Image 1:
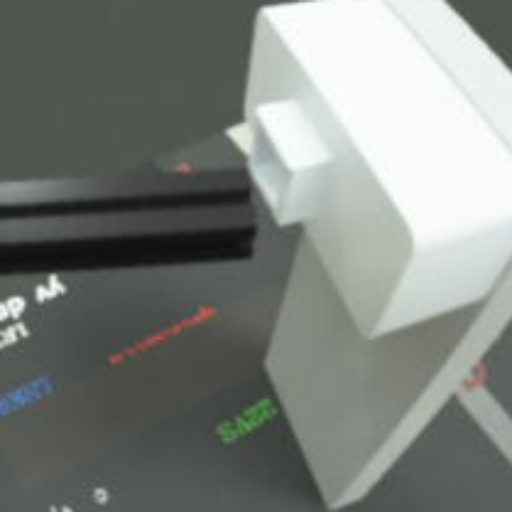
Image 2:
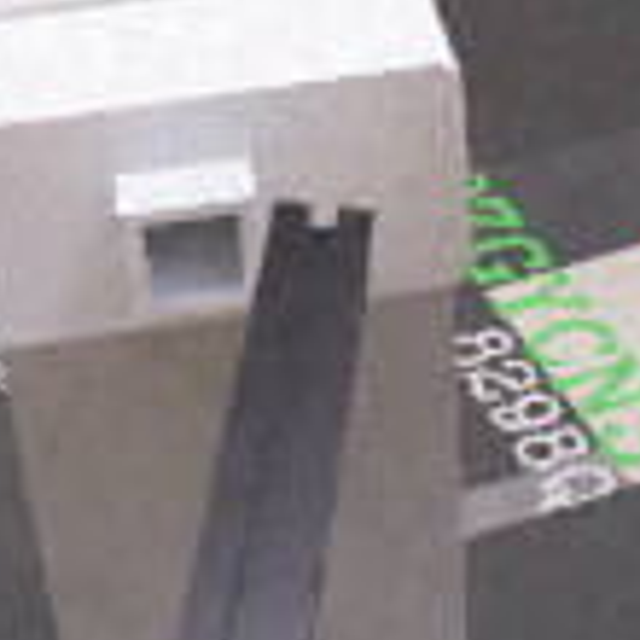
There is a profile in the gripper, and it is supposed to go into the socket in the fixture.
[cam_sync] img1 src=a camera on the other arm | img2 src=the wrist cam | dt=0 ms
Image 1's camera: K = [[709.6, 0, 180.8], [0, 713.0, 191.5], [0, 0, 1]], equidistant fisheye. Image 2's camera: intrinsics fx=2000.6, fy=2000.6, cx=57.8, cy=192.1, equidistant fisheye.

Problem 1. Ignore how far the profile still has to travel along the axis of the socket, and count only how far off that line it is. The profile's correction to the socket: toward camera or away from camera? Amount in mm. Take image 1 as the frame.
Away from camera, 12.8 mm.
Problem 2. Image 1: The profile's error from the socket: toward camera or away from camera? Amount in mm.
Toward camera, 12.8 mm.
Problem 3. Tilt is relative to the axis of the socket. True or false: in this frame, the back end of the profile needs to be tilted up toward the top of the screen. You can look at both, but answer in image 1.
False
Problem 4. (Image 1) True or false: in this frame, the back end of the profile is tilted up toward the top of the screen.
True
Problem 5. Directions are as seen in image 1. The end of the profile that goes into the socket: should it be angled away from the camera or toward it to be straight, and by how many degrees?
Away from the camera, 10°
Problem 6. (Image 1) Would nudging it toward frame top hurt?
No
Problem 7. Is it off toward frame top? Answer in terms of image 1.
No
